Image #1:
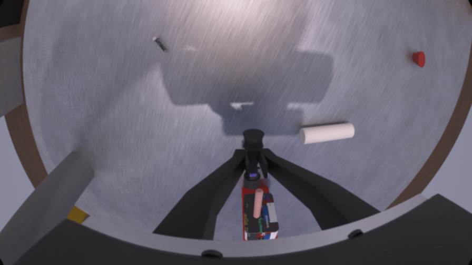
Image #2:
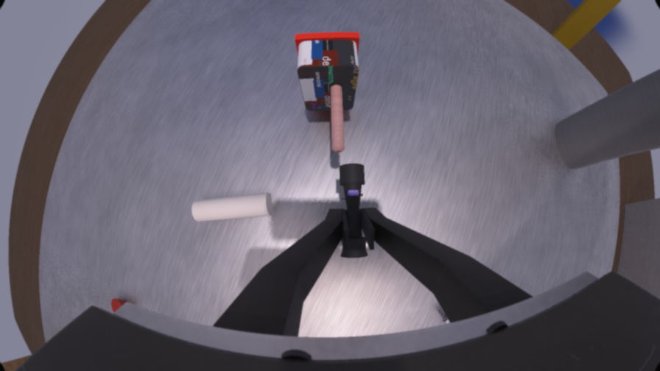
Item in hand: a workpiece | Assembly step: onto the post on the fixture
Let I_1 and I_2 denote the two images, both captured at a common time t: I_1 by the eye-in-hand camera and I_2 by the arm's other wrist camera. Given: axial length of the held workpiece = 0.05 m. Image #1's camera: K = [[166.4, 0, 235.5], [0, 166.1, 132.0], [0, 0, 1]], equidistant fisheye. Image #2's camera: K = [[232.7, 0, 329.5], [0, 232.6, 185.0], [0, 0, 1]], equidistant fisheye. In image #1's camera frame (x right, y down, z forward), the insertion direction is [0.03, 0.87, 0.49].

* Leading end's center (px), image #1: [251, 184]
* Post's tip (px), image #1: [259, 190]
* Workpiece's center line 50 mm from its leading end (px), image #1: [253, 133]
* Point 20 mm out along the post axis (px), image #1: [261, 175]
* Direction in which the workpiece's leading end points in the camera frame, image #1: [0.03, 0.89, 0.46]
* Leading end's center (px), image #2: [351, 166]
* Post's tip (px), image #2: [338, 151]
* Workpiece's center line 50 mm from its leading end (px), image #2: [354, 255]
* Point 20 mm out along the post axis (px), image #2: [339, 185]
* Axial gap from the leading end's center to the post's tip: 8.7 mm
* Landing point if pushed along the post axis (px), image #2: [351, 151]
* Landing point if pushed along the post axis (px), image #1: [251, 190]
